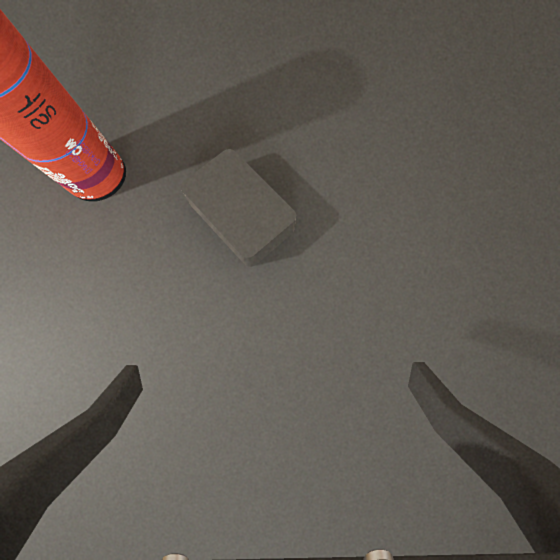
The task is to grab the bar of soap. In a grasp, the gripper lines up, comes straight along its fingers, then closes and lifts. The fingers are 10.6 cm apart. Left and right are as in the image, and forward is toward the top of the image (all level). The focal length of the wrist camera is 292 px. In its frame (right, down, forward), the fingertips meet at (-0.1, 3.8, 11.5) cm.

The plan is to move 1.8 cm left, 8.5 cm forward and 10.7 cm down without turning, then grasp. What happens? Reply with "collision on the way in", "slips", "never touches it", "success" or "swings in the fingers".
slips

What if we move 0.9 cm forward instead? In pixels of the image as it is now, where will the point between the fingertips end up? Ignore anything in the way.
(276, 353)

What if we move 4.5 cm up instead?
(276, 393)

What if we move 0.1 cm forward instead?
(276, 372)

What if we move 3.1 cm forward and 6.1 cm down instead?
(276, 315)
